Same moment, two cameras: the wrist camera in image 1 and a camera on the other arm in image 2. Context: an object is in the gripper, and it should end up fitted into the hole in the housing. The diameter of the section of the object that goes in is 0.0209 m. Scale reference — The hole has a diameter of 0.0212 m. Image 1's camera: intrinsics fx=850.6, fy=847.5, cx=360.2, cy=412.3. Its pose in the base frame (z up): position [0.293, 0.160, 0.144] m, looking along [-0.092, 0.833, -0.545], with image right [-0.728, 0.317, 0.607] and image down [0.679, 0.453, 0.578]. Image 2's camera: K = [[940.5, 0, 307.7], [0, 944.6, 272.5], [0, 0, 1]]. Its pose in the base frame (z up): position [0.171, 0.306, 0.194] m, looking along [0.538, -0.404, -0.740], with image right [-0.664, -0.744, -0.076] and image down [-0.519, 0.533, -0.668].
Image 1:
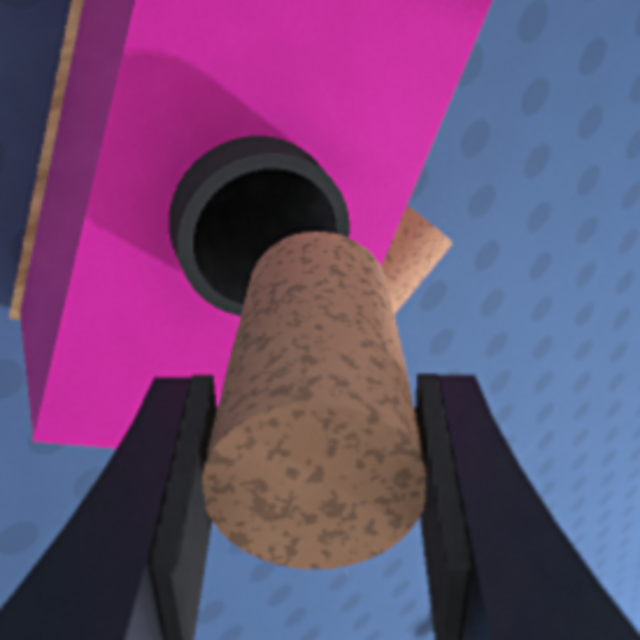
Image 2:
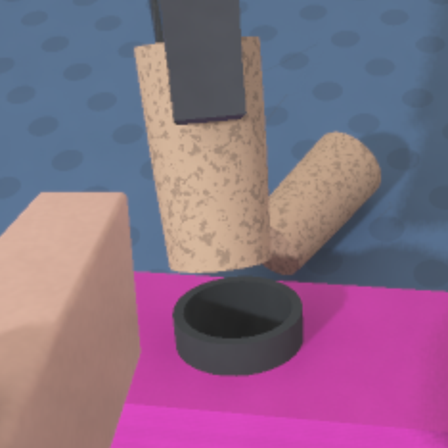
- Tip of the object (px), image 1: (318, 295)
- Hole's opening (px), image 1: (266, 240)
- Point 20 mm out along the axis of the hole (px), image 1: (309, 307)
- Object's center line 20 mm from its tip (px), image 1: (317, 380)
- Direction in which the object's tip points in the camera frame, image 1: [-0.03, -0.61, 0.79]
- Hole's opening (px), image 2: (237, 308)
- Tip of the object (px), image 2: (220, 261)
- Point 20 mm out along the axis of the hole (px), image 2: (231, 215)
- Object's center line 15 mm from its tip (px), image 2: (212, 180)
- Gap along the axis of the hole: 12.6 mm
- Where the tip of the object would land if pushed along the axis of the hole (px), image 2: (225, 319)
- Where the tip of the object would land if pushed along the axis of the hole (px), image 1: (291, 254)

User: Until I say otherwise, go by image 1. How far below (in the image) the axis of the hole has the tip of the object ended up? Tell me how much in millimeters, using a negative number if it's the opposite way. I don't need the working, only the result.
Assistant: 3.0

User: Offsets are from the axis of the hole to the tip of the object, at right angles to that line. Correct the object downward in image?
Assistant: No

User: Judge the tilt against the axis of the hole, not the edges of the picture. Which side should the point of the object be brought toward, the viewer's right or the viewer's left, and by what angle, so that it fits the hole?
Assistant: The viewer's left, 19°

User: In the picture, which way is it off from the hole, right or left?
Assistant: right
